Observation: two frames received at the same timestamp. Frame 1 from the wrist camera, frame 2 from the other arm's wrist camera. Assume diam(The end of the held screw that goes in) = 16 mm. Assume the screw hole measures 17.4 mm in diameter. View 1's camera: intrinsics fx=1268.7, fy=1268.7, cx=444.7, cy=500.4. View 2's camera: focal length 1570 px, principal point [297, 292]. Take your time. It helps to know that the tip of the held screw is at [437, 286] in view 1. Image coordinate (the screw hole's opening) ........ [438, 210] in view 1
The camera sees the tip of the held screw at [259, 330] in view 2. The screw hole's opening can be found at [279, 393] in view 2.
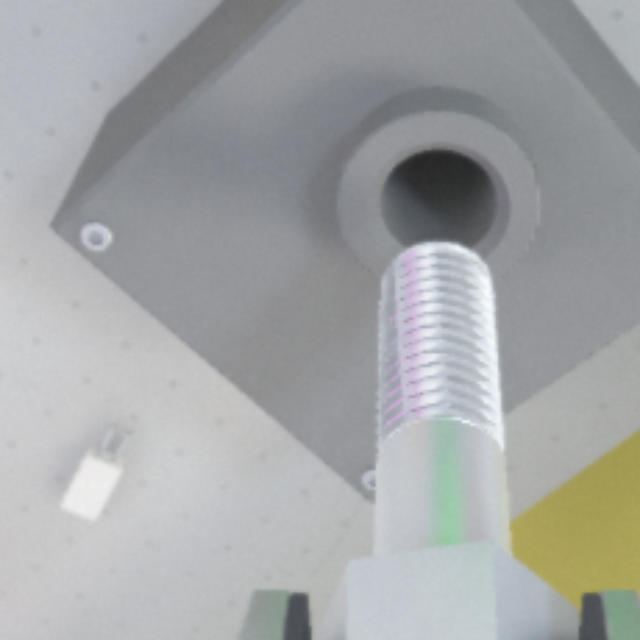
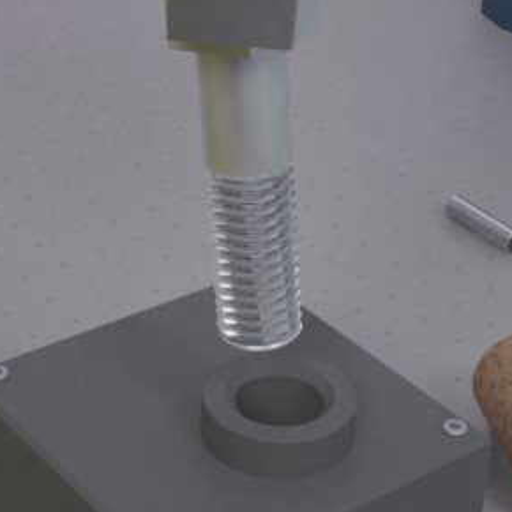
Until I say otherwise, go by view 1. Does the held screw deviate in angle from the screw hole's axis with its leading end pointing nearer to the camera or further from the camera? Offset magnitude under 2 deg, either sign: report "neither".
nearer

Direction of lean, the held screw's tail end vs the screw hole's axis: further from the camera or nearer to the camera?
further

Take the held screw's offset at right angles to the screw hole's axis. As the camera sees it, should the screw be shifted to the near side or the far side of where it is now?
the near side
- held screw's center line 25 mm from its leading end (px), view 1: [439, 402]
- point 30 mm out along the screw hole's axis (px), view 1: [437, 317]
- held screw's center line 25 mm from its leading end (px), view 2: [252, 214]
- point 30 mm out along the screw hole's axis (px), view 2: [288, 259]
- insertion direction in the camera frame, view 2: [-0.06, 0.85, 0.53]
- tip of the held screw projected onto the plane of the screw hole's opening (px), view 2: [256, 391]
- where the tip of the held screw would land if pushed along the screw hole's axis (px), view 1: [437, 238]
